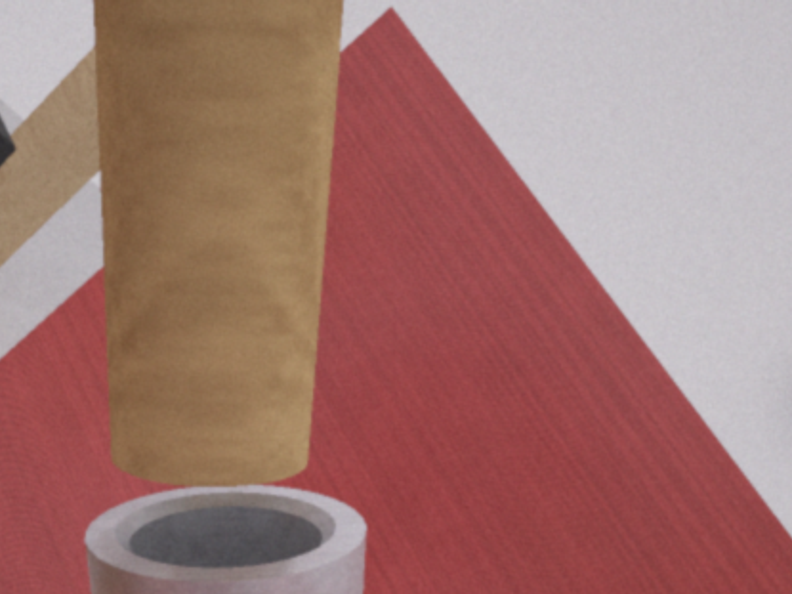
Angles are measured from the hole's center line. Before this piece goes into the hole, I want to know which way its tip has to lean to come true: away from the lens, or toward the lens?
Toward the lens
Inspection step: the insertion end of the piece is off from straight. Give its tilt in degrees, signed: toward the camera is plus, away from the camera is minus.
-2°
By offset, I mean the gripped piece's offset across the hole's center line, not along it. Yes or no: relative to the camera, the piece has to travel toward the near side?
Yes
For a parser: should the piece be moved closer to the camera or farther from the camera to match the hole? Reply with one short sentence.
It should be moved closer to the camera.
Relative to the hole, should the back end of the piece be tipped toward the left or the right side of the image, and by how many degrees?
Toward the left side, 3 degrees
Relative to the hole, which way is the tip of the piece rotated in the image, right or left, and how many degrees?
Left, 3 degrees
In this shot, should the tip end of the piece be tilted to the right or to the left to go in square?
It should be tilted to the right.
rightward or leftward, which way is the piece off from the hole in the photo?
leftward
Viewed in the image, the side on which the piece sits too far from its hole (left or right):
Left
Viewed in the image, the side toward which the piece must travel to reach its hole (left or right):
Right
